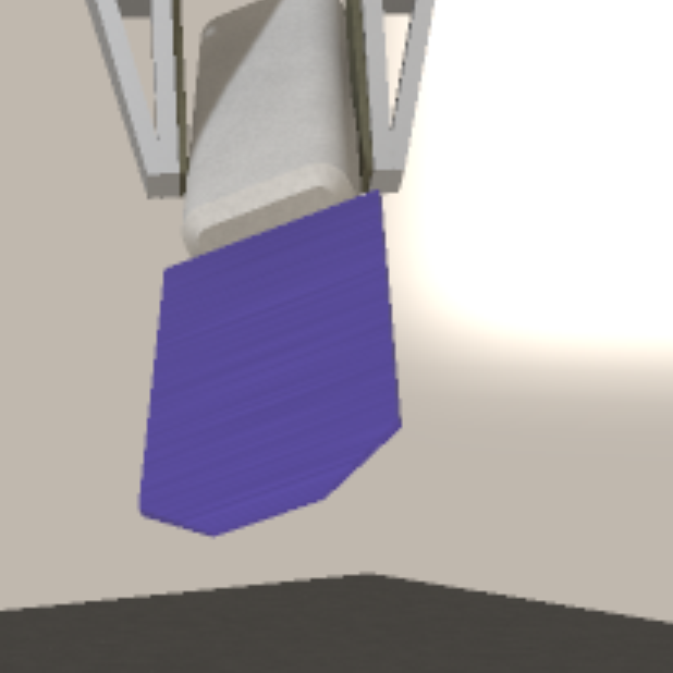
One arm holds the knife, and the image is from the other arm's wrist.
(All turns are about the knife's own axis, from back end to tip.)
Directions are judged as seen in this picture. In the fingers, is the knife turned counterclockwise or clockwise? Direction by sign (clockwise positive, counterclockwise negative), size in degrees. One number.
-24
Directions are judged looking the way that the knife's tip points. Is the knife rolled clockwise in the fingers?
yes
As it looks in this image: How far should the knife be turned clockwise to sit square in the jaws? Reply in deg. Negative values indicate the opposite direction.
24
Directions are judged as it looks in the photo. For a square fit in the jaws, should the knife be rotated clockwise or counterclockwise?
clockwise
